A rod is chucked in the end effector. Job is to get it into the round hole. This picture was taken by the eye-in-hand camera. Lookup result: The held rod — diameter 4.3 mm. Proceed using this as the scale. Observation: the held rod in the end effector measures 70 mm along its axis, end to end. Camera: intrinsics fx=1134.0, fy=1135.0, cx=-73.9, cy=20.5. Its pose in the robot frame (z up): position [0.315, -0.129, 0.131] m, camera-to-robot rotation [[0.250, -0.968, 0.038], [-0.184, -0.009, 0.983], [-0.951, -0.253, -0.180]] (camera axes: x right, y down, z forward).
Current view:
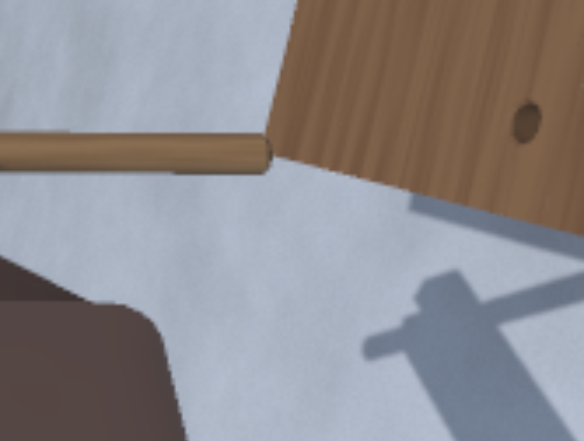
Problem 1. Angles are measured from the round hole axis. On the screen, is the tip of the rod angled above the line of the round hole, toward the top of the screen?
Yes
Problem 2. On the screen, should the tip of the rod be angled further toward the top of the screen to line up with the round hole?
No
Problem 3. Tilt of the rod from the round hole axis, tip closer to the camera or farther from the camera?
Closer
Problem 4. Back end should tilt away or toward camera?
toward
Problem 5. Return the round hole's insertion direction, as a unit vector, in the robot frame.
[0.00, 0.00, -1.00]
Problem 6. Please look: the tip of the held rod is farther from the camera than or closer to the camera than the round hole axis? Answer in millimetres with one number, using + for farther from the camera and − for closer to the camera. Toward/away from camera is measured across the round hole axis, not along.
-3
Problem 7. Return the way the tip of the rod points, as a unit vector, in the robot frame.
[0.24, -0.20, -0.95]
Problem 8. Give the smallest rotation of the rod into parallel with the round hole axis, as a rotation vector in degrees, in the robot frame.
[12, 14, 0]
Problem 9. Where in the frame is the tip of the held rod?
(268, 154)
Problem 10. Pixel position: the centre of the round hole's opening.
(523, 122)
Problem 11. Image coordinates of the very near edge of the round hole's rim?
(537, 125)
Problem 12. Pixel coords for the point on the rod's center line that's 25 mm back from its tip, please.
(28, 152)
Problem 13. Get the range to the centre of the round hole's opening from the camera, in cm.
14.4 cm
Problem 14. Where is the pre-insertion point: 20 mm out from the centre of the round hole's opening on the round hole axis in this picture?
(365, 78)
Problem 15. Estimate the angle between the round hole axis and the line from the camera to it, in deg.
52°
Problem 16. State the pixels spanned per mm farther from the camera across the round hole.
6.3
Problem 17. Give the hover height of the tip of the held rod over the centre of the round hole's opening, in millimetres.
30 mm
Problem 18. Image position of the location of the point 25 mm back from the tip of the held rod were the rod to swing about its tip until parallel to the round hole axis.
(45, 96)
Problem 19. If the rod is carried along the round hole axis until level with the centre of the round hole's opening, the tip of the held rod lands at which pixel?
(516, 218)
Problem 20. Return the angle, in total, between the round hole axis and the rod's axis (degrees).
18°
